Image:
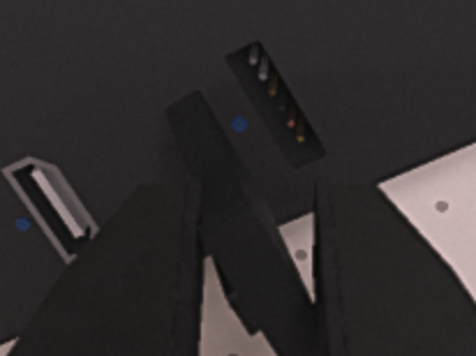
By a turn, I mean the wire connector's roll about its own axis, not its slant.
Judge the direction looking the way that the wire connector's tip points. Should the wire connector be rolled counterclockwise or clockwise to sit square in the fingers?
clockwise
